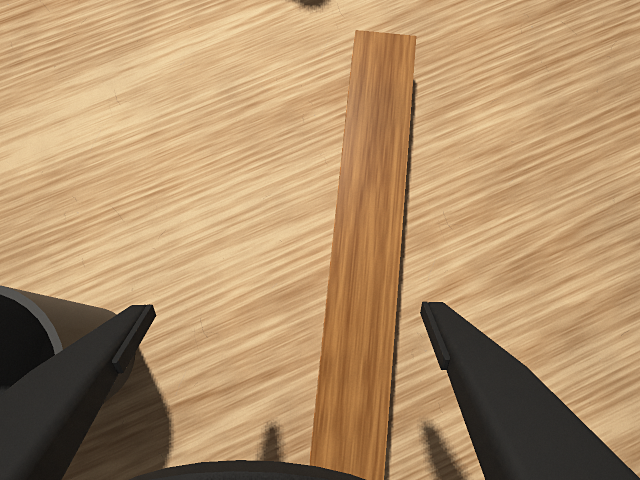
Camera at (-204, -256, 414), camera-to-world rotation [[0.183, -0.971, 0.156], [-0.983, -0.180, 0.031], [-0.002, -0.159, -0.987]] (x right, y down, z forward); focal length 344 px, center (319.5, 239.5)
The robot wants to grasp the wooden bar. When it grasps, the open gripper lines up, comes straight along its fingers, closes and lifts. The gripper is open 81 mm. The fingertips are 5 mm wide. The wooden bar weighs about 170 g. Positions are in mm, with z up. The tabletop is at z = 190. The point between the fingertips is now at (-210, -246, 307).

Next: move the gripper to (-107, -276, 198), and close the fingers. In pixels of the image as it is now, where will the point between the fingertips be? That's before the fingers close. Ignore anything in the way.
(377, 154)

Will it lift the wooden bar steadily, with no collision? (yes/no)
yes
